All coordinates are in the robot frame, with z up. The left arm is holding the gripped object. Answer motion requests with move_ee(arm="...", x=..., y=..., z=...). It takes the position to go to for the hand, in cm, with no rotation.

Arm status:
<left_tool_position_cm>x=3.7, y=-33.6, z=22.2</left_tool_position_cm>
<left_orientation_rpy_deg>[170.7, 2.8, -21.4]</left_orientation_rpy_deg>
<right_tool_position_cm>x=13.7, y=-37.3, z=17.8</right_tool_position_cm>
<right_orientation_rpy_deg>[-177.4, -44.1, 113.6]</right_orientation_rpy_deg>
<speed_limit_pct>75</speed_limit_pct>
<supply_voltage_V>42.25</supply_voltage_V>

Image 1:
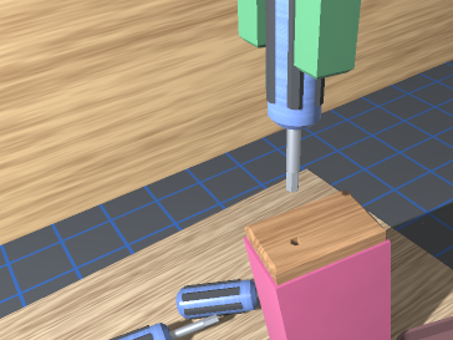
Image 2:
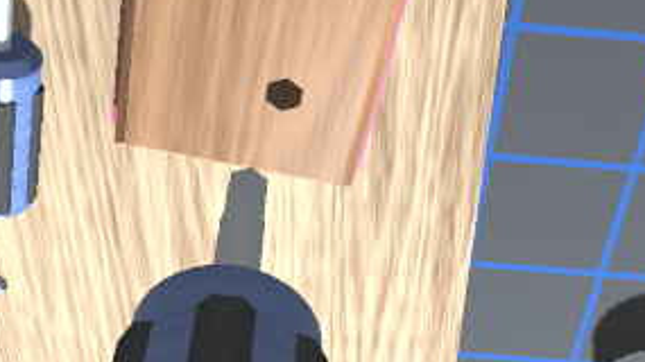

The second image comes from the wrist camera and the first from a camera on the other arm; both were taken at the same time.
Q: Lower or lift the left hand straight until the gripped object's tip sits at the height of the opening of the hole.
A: move_ee(arm="left", x=3.7, y=-33.6, z=19.6)

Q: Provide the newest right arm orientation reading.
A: [-177.4, -44.1, 113.6]
